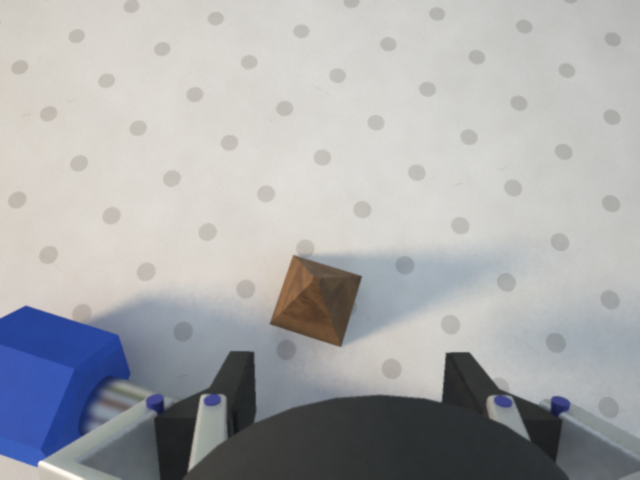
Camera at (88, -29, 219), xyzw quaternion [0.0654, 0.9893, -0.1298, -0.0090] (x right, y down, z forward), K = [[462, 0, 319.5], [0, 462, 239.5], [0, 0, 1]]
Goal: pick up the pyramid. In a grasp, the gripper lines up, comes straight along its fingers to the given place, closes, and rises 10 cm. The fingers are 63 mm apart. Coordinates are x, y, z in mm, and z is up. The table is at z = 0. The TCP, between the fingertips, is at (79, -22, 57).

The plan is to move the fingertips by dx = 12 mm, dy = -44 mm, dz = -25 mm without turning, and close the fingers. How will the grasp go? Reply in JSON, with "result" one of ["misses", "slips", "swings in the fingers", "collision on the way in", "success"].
{"result": "success"}

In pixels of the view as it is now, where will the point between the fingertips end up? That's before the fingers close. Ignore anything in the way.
(300, 274)

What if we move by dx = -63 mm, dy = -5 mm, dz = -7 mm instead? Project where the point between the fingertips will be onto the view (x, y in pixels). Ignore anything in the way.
(519, 343)

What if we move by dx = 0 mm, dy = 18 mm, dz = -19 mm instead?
(353, 429)

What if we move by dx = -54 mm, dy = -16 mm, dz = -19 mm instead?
(476, 318)

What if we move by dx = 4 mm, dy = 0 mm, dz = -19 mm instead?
(334, 381)

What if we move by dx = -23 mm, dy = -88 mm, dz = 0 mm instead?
(374, 139)

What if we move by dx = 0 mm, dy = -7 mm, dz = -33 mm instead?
(342, 361)

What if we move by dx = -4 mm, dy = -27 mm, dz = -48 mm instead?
(341, 314)

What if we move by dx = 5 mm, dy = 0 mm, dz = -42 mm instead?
(331, 379)
